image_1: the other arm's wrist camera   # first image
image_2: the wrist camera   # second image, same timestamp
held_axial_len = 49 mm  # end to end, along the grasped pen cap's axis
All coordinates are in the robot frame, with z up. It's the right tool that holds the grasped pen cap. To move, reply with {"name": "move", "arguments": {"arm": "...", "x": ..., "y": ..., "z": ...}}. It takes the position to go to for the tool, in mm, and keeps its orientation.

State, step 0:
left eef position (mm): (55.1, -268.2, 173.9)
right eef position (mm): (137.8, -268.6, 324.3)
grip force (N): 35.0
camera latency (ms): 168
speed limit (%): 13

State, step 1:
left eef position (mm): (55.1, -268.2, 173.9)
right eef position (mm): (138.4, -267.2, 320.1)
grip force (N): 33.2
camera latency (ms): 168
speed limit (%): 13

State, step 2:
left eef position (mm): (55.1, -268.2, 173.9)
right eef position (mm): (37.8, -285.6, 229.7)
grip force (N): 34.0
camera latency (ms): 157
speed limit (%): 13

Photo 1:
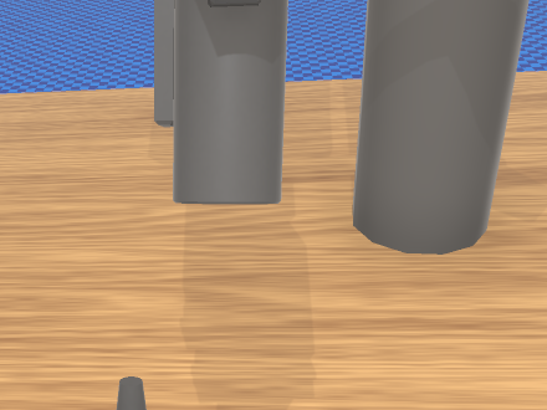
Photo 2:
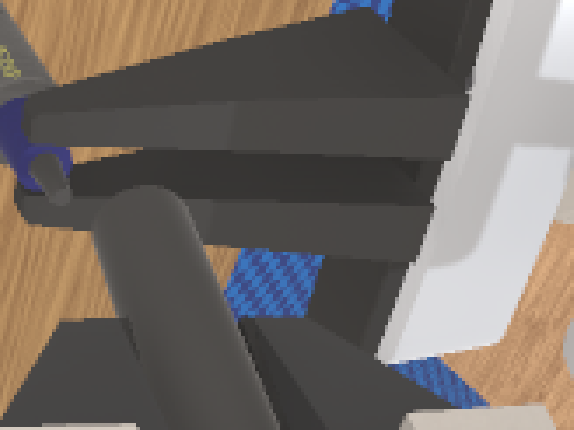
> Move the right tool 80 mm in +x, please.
{"name": "move", "arguments": {"arm": "right", "x": 117.8, "y": -285.6, "z": 229.7}}

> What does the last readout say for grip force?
34.0 N
